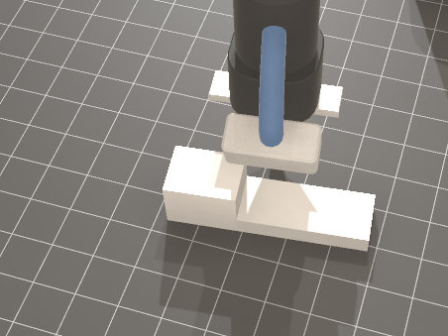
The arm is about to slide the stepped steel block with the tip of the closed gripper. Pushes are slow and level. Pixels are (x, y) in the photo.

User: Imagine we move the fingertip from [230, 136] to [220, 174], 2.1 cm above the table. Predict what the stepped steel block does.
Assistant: It slides, and turns counterclockwise by about 10° (seen from above).
